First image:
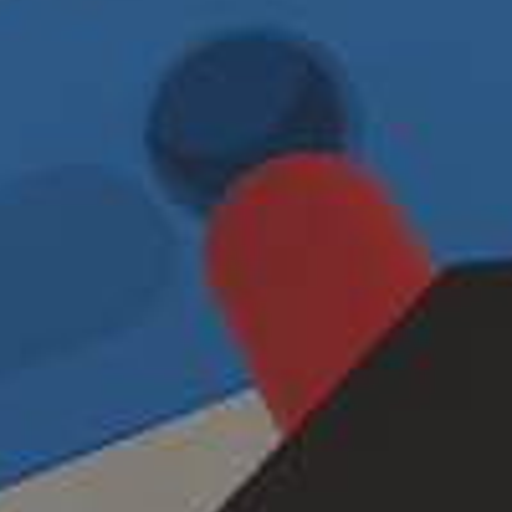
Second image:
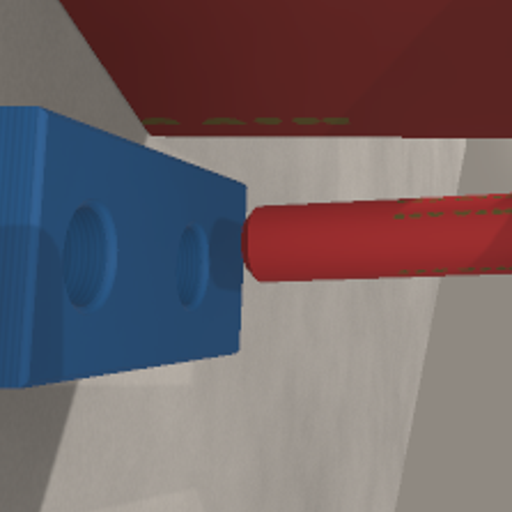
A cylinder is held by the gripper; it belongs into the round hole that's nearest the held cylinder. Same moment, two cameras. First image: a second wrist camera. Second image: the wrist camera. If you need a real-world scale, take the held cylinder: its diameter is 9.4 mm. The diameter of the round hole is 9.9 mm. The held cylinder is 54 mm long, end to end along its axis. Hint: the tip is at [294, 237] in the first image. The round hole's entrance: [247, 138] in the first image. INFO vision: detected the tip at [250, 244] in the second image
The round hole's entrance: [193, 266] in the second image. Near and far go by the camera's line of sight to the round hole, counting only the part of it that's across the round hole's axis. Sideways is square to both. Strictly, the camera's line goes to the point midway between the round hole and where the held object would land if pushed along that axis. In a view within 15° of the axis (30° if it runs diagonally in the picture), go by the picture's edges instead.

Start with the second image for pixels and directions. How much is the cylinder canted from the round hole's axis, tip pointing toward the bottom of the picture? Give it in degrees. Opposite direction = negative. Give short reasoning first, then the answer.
Tip at [250, 244]
30 mm back along its center line: [492, 234]
If it were straight, that would be at [493, 250]
The difference has a component of 16.3 px toward the top of the picture
At about 8.5 px/mm, that's 16.3 / 8.5 = 1.9 mm
Its rear end leans asin(1.9 / 30) = 4° that way, so its tip points toward the bottom of the picture
Final answer: +4
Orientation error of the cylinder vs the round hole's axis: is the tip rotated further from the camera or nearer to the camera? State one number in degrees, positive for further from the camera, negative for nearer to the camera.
+2
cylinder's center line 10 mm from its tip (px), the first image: [341, 319]
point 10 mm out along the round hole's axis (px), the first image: [278, 202]
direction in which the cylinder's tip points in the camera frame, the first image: [-0.09, -0.45, 0.89]
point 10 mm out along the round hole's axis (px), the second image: [270, 268]
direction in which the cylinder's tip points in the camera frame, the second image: [-0.98, 0.05, 0.21]
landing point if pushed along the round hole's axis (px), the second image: [194, 243]
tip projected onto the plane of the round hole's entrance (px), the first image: [271, 188]
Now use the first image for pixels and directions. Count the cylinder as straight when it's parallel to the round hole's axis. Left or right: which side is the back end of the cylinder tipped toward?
Right
